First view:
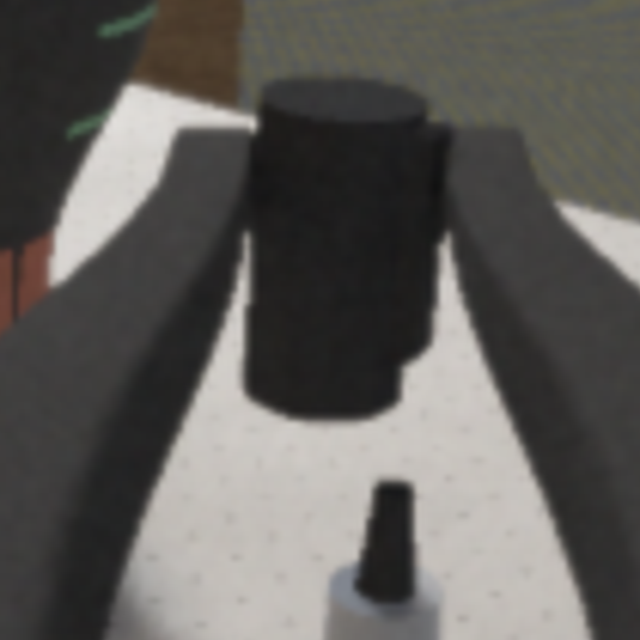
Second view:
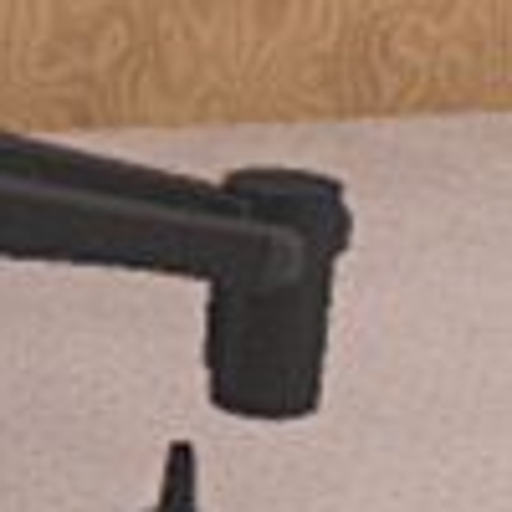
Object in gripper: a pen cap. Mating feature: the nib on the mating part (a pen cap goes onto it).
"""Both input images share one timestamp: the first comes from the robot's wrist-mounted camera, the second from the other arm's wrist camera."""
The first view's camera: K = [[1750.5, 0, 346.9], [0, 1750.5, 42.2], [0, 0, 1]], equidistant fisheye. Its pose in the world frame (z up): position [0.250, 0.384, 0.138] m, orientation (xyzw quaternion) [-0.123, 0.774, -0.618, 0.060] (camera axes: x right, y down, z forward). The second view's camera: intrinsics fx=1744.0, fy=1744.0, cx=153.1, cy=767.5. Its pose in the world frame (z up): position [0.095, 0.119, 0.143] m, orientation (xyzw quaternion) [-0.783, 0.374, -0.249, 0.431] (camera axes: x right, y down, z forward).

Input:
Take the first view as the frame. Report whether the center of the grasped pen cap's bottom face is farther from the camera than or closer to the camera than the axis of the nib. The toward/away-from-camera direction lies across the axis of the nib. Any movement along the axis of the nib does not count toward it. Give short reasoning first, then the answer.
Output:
The first view: bottom at (321, 390), nib at (393, 487)
The second view: bottom at (263, 402), nib at (182, 444)
Let g be the gap along the axis, d the offset away from the first view's camera, and s the offset to the right in the first view
s ≈ -7.3 mm
In the first view it looks 8.6 mm out along the axis: 0.89 g + 0.46 d + 0.01 s = 8.6
In the second view it looks 10.4 mm across the axis (right is positive): 0.93 d - 0.36 s = 10.4
Solving: g = 5.4 mm, d = 8.4 mm
=> Farther
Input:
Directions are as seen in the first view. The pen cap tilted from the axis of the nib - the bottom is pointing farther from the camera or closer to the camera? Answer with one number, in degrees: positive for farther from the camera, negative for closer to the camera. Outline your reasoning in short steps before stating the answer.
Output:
Bottom at (321, 390)
20 mm back along its center line: (336, 190)
If it were straight, that would be at (333, 190)
The difference has a component of 0.1 px closer to the camera
At about 3.43 px/mm, that's 0.1 / 3.43 = 0.0 mm
Its upper end leans asin(0.0 / 20) = 0° that way
=> 0
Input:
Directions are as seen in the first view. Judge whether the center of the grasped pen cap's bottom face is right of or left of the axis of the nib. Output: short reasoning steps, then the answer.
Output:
Bottom at (321, 390), nib at (393, 487)
Gap along the axis ≈ 5.4 mm
Pushed straight on, it lands at (318, 441)
Its miss has a component of 78.2 px left
Scale that way ≈ 10.72 px/mm
Offset = 78.2 / 10.72 = 7.3 mm
=> Left
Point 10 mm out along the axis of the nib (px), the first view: (401, 388)
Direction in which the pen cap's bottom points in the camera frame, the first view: [-0.07, 0.97, 0.23]
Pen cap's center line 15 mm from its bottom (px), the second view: (273, 290)
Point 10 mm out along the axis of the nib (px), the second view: (187, 371)
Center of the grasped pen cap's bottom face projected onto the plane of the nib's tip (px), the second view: (259, 441)
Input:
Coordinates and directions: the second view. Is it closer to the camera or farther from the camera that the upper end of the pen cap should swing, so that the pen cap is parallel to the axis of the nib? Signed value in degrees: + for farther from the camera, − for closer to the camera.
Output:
1
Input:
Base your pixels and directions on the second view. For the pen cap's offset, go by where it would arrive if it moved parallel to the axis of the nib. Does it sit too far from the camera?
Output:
Yes.
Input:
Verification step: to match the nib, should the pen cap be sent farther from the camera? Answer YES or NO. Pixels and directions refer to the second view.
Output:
NO
